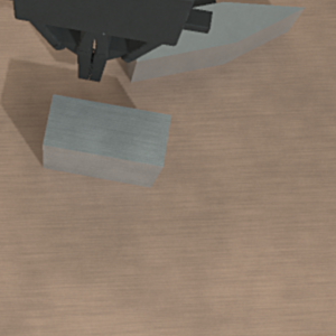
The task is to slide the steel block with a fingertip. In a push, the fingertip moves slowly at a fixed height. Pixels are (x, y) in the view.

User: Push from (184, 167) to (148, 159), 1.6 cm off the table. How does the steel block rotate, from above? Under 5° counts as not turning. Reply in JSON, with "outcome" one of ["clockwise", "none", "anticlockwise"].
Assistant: {"outcome": "none"}
